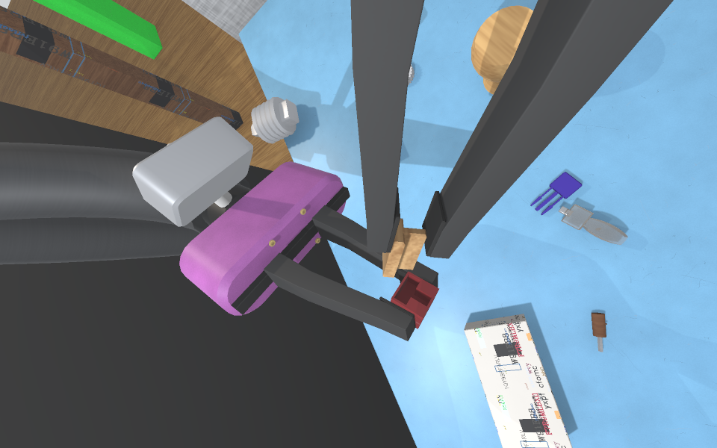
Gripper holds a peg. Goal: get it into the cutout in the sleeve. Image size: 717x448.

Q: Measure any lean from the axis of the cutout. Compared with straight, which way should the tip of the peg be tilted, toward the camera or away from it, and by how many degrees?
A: Away from the camera, 8°
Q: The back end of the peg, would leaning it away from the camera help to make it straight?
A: No
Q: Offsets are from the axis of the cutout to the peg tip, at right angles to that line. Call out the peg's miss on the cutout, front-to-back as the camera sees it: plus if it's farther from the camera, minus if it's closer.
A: +1.9 mm
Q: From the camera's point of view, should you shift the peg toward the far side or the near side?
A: The near side
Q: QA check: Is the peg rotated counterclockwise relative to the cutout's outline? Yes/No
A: Yes
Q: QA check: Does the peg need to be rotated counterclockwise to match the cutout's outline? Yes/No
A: No
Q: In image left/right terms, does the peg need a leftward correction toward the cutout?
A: No
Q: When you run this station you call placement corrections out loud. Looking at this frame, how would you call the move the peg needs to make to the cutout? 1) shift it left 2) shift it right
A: 2
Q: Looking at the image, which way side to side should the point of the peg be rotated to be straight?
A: Right
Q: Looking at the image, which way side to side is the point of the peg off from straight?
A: Left
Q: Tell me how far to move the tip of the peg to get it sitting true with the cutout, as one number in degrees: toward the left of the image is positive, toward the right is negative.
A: -5°
